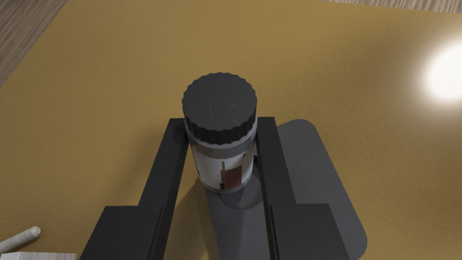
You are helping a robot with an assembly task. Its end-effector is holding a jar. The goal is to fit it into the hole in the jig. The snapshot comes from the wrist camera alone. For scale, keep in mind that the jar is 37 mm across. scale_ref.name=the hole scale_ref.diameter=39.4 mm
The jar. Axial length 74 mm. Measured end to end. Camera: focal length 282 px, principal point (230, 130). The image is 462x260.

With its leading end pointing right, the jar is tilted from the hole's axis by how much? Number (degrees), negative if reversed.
-16
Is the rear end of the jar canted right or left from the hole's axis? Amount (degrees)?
16° right
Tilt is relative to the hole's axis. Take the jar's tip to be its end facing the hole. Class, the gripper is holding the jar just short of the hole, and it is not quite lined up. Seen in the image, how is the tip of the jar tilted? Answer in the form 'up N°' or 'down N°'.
down 8°
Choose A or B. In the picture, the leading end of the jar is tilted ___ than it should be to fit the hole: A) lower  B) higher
A
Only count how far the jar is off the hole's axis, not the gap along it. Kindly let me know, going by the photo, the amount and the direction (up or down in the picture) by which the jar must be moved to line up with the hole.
Down, 7.5 mm
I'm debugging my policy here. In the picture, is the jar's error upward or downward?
Upward
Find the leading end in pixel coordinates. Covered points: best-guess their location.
(225, 168)
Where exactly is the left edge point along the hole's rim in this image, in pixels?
(214, 182)
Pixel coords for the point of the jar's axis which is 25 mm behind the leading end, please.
(223, 151)
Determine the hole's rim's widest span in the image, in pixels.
58
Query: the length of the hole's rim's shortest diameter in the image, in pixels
54
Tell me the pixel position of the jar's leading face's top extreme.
(225, 148)
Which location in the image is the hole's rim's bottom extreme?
(242, 210)
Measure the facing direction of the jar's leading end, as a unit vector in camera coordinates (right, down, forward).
[0.02, 0.55, 0.83]
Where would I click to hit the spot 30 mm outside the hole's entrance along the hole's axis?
(228, 167)
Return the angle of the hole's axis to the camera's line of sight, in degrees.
21
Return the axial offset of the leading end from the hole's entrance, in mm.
5.3
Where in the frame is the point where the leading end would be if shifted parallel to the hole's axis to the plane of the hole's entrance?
(227, 171)
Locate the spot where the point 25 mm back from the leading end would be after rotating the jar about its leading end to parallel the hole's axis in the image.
(212, 157)
